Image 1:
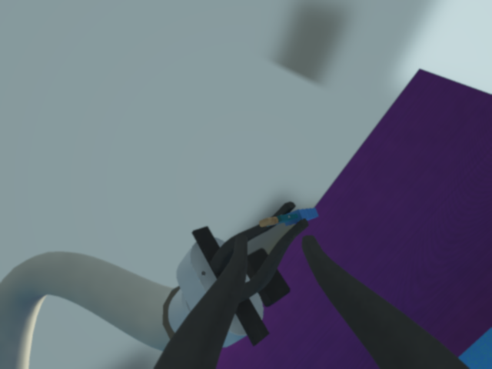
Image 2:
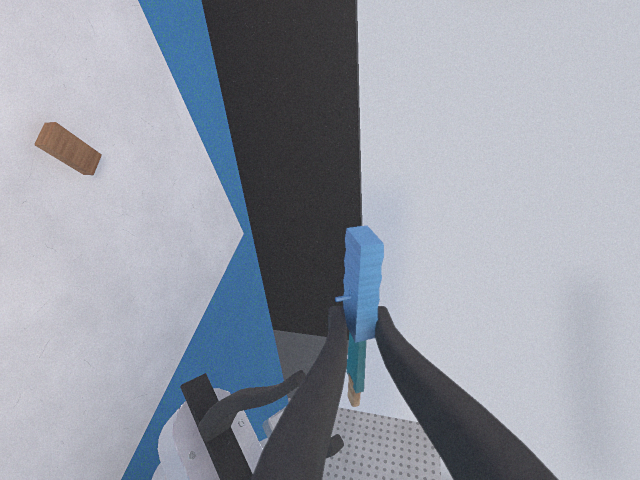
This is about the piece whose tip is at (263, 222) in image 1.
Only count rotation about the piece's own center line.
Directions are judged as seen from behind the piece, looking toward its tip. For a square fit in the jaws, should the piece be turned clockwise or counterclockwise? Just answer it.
clockwise
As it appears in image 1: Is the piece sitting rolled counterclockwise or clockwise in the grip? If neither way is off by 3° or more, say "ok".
clockwise
